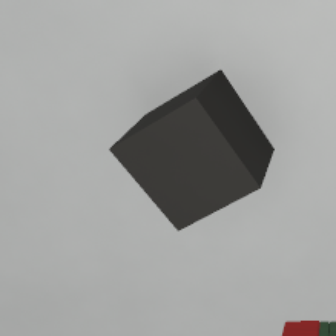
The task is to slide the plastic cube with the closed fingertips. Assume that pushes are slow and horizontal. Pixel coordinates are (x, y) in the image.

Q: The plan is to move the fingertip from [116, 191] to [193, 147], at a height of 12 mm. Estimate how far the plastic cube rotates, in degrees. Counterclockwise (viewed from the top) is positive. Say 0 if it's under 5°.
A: 0
